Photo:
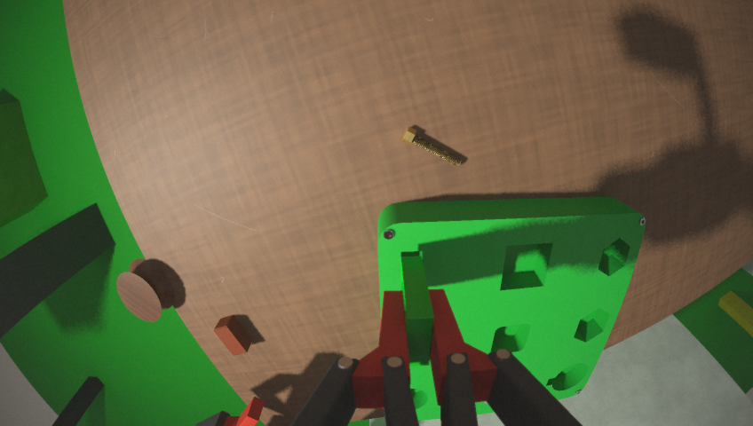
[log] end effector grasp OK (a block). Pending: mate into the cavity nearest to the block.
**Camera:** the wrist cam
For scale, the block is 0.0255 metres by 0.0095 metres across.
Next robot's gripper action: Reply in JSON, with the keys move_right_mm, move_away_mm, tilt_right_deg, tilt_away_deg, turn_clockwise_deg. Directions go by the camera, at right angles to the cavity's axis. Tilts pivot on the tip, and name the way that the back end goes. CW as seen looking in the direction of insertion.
{"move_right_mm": 1.0, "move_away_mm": 3.7, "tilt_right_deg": 0, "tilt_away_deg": 1, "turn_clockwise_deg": -1}
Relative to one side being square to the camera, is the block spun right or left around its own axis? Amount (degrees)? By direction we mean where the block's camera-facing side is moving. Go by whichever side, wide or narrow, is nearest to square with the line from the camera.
8 degrees right
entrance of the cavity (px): (411,274)
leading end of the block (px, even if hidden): (410,278)
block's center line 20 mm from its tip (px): (413,302)
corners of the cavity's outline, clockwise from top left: (400,251), (423,251), (421,295), (401,296)
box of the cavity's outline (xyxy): [400, 251, 423, 296]
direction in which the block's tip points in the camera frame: [0.02, -0.35, 0.94]
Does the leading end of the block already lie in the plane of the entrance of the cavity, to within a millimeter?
no
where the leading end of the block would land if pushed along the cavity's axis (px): (408,268)
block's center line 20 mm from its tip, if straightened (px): (413,303)
